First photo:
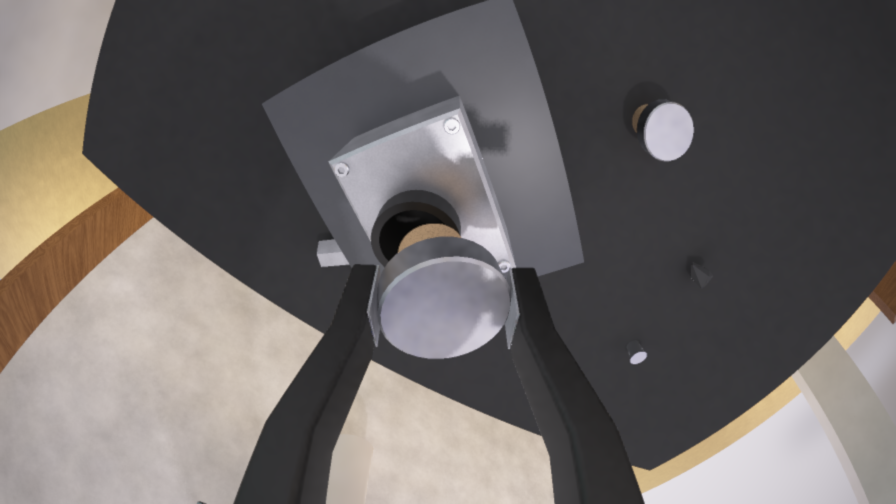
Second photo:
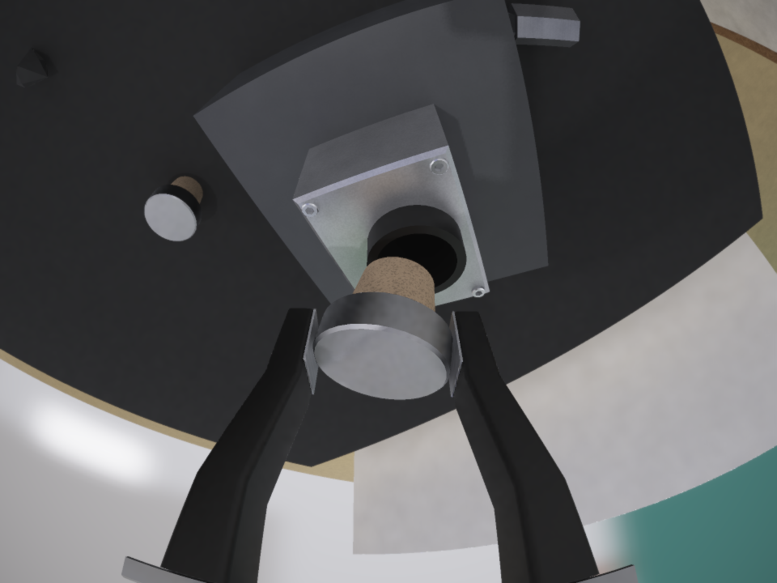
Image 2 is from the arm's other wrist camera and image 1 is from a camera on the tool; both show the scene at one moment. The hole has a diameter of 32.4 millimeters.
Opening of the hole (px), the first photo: x=415, y=243
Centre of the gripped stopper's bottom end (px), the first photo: x=431, y=253
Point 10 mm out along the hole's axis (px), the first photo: x=412, y=255
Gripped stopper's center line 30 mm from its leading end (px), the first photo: x=443, y=300
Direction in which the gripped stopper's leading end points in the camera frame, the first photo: [-0.17, -0.53, 0.83]
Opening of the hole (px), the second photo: x=417, y=264
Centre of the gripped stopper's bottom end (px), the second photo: x=398, y=283
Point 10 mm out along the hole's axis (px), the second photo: x=418, y=283
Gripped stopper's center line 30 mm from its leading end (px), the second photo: x=383, y=349
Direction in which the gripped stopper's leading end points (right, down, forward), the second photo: [0.18, -0.73, 0.66]
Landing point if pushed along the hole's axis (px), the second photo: x=397, y=266
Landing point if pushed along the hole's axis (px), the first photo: x=433, y=241

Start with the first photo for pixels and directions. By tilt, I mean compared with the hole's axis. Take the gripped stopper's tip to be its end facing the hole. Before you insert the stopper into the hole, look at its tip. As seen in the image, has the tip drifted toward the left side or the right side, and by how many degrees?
The left side, 11 degrees

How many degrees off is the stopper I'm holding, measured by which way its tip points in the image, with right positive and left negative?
-11°

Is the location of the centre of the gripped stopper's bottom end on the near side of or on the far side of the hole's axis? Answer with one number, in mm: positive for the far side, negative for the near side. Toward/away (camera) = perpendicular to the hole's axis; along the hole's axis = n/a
-2.2

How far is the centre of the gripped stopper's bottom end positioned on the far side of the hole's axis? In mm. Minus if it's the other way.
-2.2

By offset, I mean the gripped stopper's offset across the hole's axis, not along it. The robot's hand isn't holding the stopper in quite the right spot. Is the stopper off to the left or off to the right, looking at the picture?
It's off to the right.
